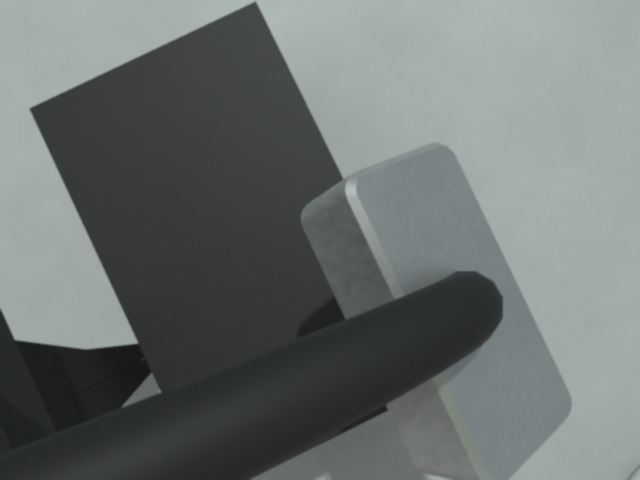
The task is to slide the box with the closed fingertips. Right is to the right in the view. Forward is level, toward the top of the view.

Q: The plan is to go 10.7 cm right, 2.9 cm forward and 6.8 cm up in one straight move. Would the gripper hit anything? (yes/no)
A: yes
